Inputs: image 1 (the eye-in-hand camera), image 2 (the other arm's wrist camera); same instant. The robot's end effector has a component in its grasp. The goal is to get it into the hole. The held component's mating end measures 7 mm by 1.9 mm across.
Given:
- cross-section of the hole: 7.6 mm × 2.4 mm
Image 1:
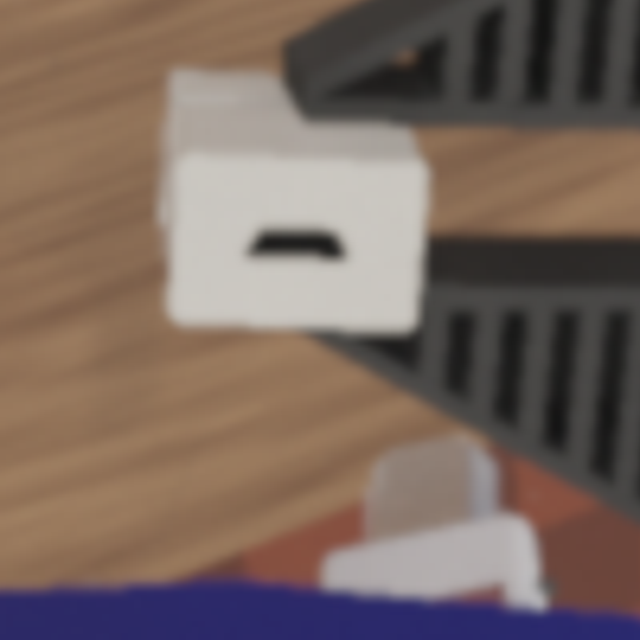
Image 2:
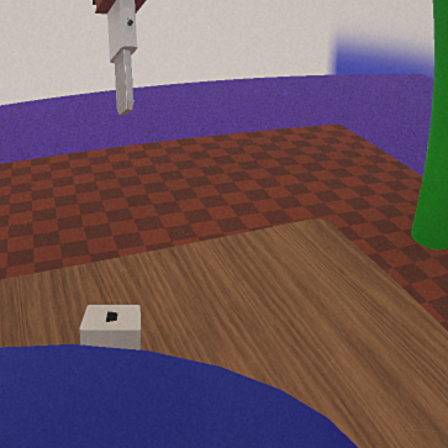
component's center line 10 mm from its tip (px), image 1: (428, 540)
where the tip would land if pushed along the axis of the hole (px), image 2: (126, 321)

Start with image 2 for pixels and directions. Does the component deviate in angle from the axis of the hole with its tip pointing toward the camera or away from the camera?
toward
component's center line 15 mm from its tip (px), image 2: (122, 44)
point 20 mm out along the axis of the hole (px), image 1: (324, 346)
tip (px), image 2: (126, 112)
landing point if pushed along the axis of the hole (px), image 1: (345, 201)
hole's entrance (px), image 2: (112, 316)
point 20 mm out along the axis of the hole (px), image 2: (111, 227)
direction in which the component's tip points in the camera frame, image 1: [-0.05, -0.26, 0.96]
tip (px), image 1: (428, 453)

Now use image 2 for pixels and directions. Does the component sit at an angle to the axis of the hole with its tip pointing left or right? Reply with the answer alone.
right

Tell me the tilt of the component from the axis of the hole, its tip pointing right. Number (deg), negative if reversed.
3

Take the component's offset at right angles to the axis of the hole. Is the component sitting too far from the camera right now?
No
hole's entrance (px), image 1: (298, 243)

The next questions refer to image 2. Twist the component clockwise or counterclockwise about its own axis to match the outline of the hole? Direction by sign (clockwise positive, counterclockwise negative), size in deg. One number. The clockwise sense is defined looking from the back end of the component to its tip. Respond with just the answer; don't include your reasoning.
19
